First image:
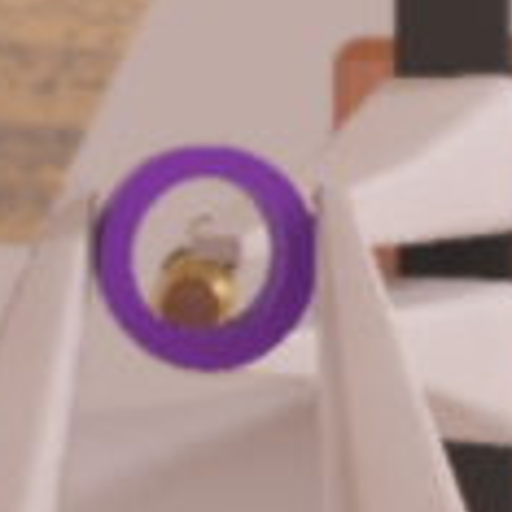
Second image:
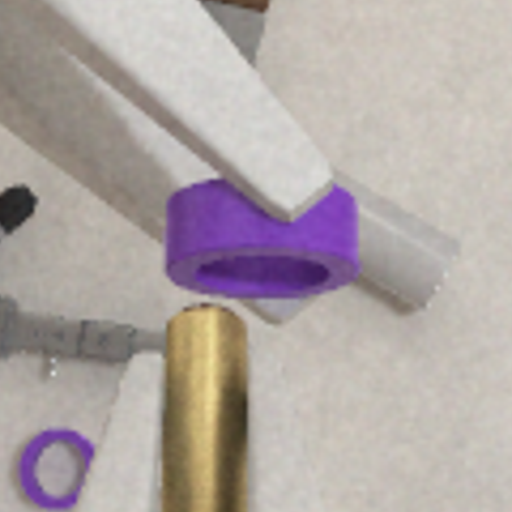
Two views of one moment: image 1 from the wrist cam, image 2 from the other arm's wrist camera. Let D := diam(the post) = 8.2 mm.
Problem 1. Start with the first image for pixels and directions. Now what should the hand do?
Tilt the grasped part's back end 12° left, pivoting on its leading end. Shift the grasped part 5.8 mm down in the image. Then slide it straight on.
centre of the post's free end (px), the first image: (190, 308)
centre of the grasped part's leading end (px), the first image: (196, 251)
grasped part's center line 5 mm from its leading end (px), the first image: (206, 255)
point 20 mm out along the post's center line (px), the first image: (182, 331)
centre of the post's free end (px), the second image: (206, 316)
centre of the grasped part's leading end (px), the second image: (262, 275)
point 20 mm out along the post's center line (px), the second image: (208, 153)
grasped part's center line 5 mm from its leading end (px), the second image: (261, 229)
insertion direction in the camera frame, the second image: [0.00, 0.81, -0.58]
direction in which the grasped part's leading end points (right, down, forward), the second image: [0.00, 0.91, -0.41]
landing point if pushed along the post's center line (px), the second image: (262, 314)
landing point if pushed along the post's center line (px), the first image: (198, 248)
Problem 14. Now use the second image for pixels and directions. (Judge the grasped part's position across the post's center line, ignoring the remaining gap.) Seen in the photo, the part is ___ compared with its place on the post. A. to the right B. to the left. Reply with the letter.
A
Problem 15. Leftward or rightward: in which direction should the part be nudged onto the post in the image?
Leftward
